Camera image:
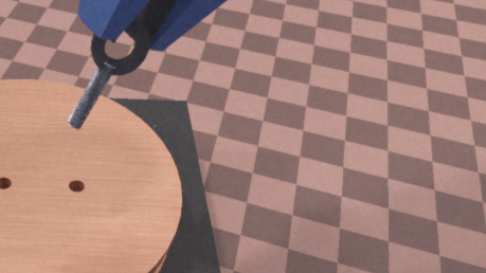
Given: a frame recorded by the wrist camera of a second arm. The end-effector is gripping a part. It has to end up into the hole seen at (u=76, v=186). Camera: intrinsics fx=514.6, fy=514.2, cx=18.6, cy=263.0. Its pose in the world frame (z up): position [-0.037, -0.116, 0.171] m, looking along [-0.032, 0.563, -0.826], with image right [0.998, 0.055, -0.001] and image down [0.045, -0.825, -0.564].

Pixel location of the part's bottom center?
[73, 125]
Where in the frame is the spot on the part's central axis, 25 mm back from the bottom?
[128, 31]
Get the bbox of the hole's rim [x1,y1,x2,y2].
[68, 180, 84, 192]
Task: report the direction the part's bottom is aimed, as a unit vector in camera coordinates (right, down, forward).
[-0.41, 0.66, 0.63]
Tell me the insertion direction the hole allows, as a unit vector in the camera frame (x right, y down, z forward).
[0.00, 0.56, 0.83]
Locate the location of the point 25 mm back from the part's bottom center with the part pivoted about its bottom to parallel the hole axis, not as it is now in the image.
[83, 32]
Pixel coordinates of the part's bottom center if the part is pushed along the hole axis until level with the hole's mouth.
[64, 205]
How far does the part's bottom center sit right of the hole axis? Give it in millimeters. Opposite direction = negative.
-2.9
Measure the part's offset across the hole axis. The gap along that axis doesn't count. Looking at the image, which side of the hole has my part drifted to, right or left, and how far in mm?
Left, 2.9 mm
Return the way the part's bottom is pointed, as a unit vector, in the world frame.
[-0.40, -0.21, -0.89]
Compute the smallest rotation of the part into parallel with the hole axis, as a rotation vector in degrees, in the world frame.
[13, -24, 0]
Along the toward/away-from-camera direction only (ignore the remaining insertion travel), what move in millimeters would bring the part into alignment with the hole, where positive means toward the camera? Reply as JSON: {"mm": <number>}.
{"mm": -8.2}
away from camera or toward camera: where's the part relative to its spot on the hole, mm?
toward camera, 8.2 mm
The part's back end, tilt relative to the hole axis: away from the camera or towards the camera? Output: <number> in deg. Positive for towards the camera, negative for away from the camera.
-16
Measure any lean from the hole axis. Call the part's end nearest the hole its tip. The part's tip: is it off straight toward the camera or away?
Toward, by 16°.
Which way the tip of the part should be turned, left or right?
It should be turned to the right.
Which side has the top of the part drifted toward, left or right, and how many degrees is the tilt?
Right, 22°
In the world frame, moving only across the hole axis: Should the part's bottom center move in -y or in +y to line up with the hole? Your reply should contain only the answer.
+y
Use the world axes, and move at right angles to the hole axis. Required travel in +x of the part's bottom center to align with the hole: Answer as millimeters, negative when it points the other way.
3.6
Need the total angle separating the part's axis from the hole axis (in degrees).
27°
